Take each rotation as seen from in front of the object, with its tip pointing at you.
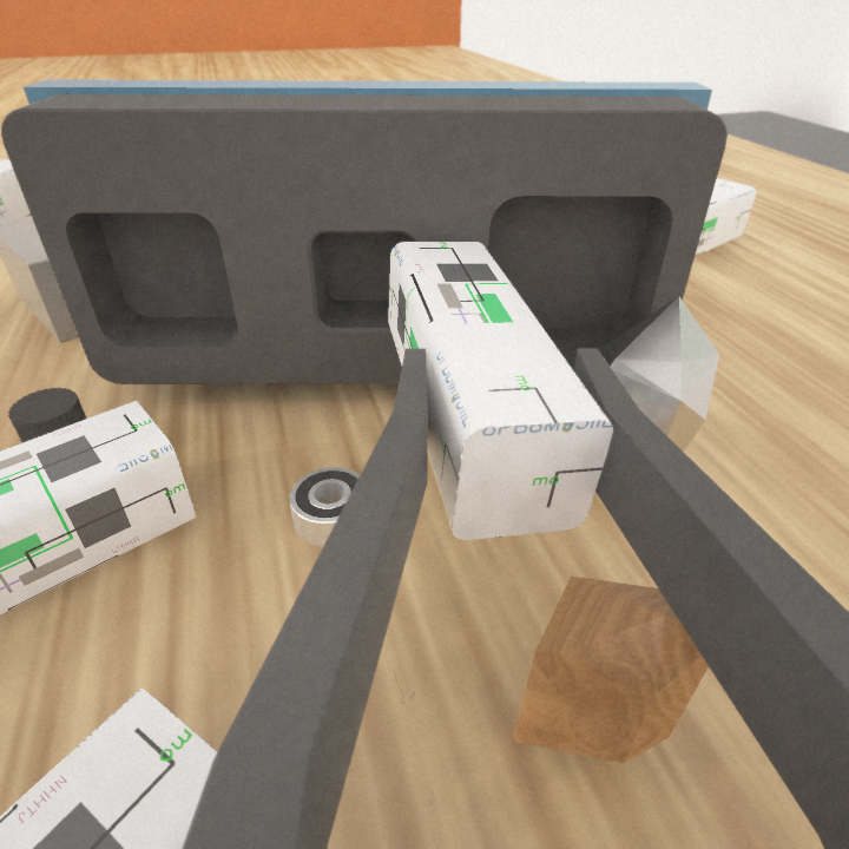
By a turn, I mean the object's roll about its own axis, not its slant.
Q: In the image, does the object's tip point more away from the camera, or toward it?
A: away
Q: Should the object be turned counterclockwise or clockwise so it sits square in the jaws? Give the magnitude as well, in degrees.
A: clockwise, 3.5 degrees
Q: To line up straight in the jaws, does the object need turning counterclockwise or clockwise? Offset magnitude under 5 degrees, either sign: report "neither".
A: neither
